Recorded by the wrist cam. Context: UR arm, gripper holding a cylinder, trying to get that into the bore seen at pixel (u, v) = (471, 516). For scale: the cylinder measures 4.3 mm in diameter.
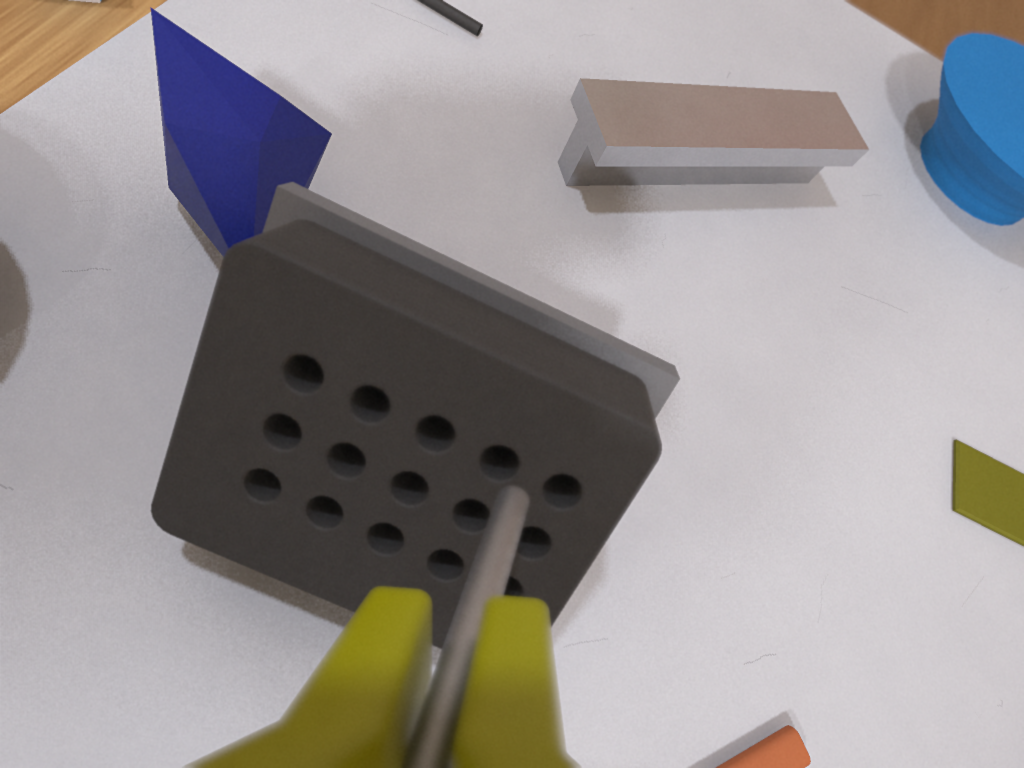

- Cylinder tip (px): [513, 499]
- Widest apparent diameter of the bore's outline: 39 px
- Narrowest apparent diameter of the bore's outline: 33 px
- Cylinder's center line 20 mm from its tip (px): [476, 613]
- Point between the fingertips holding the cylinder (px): [457, 642]
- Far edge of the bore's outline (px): [468, 532]
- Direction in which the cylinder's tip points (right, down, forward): [0.20, -0.46, 0.86]
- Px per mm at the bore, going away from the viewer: 5.7
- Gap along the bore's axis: 7.7 mm
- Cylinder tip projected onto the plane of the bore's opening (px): [517, 470]
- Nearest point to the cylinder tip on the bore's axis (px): [463, 547]
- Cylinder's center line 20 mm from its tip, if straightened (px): [498, 600]
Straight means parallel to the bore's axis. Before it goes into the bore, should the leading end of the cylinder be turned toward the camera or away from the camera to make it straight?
away
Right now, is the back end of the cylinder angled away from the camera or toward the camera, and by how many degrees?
Away from the camera, 7 degrees
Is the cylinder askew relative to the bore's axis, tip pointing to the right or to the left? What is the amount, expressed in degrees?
6° right
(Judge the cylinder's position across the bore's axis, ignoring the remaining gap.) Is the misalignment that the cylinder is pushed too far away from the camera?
No
